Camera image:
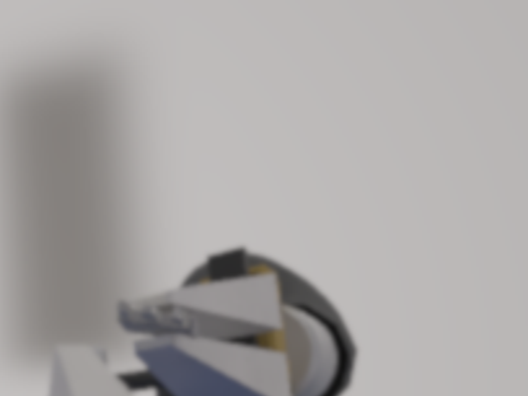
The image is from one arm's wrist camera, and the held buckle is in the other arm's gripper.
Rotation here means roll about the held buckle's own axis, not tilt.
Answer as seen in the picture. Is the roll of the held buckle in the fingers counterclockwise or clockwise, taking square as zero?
Clockwise
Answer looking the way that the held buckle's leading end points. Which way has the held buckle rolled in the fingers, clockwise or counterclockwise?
Counterclockwise
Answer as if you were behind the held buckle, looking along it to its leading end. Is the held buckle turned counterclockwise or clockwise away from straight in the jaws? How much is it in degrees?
Counterclockwise, 18 deg
